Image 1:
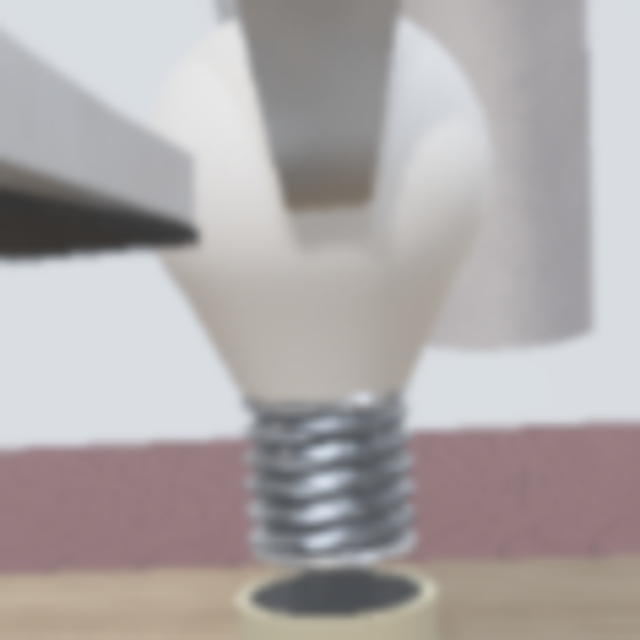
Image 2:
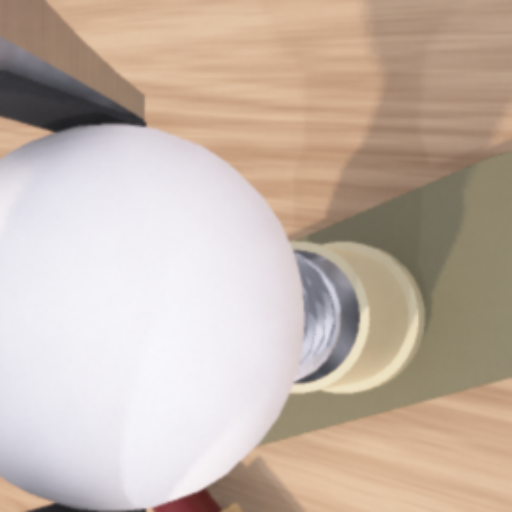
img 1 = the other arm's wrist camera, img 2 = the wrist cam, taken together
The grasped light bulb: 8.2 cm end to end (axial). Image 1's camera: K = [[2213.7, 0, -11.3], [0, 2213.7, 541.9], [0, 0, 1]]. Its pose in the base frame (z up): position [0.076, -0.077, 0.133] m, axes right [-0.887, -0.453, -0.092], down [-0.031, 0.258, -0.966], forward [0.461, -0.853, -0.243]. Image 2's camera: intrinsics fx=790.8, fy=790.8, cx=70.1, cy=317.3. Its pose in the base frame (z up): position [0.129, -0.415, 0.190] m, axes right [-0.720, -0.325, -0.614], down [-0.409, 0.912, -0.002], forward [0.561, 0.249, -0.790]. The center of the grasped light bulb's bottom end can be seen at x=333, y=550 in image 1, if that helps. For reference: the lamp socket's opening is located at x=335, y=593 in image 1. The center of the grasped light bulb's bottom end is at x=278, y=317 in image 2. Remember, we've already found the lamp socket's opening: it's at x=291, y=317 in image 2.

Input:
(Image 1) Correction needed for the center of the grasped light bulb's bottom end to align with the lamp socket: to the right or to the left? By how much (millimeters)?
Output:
0.0 mm

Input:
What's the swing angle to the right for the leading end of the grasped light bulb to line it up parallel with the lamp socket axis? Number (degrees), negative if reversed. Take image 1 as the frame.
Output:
0
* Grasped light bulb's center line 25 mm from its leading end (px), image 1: x=324, y=390
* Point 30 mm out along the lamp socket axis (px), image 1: x=324, y=402
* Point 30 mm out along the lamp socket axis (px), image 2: x=222, y=316
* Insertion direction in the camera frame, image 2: [0.61, 0.00, 0.79]
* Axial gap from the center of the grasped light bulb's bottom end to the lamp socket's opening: 6.9 mm
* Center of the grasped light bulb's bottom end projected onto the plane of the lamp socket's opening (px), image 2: x=292, y=317
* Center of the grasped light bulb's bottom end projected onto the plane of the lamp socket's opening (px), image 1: x=335, y=593
